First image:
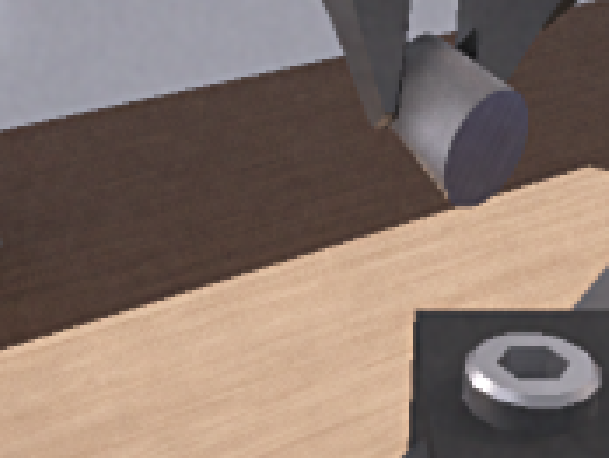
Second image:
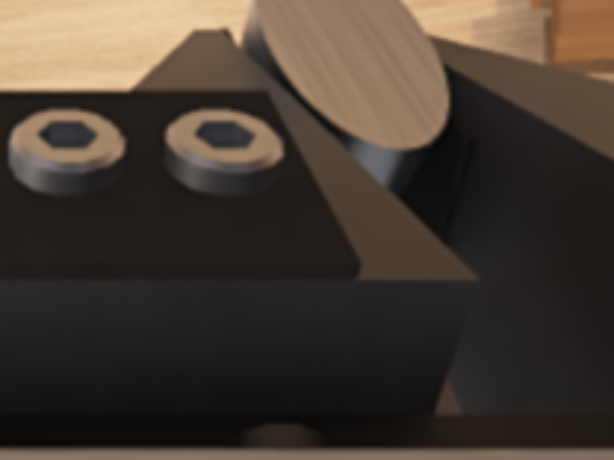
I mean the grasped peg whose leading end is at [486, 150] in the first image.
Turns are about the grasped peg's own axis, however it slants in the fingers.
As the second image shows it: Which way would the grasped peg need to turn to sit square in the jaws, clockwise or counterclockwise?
Clockwise
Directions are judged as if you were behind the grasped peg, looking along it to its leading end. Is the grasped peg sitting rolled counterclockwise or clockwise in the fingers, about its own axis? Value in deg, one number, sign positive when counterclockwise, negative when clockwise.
14
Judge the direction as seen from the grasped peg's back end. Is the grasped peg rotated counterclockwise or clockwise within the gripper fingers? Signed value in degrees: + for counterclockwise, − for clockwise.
14
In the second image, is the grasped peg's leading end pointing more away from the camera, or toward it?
Away
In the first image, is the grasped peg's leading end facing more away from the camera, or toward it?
Toward
